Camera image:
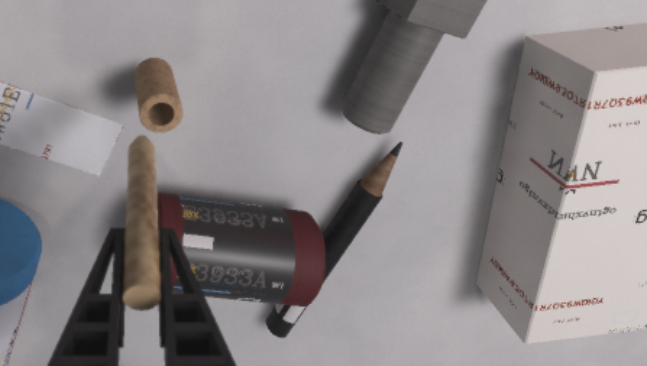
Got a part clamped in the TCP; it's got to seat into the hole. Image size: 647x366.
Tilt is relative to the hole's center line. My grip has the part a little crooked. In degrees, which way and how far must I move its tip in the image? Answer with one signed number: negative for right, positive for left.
4.4°
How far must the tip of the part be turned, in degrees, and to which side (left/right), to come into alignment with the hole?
4.4 degrees, left
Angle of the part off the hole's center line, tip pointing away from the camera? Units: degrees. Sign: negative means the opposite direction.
-4.1
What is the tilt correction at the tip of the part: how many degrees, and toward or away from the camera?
4.1° away from the camera
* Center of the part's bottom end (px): (141, 140)
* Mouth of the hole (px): (161, 114)
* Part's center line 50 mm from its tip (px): (141, 281)
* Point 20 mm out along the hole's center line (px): (168, 149)
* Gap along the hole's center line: 12.2 mm
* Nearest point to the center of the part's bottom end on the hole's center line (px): (165, 134)
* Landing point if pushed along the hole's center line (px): (139, 119)
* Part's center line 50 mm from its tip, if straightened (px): (157, 267)
